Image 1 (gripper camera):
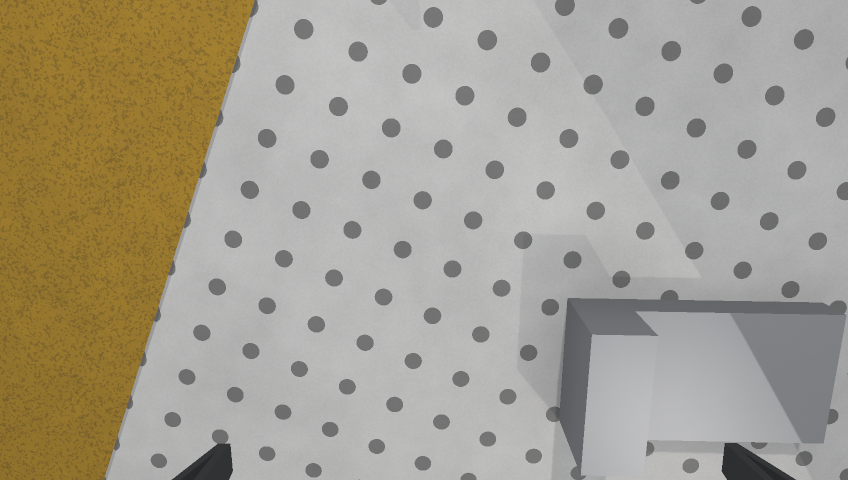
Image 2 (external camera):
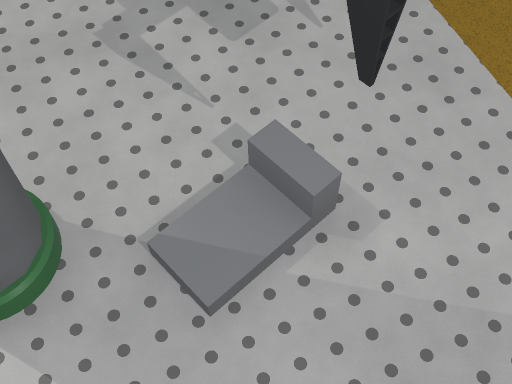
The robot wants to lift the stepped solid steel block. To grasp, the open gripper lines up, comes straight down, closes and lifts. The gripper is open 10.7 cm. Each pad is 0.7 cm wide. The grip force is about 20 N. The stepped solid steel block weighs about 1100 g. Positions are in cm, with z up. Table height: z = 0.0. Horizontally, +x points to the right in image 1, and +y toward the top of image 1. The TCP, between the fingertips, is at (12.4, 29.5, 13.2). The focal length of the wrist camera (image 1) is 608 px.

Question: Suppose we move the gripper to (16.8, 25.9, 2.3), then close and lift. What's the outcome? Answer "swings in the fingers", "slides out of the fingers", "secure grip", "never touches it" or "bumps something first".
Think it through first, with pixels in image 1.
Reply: Open fingertips: (434, 381) and (699, 381)
Their height above the table: 2.3 cm
Way in: clear.
The fingers overlap it by 1.9 cm from their tips.
Width at the pads: 2.4 cm
Once gripped, the pads press on it head-on.
Weight: about 1100 g
Center of mass: (672, 375), 3.0 cm horizontally from the middle of where it's gripped
The pads can hold that.
Answer: secure grip
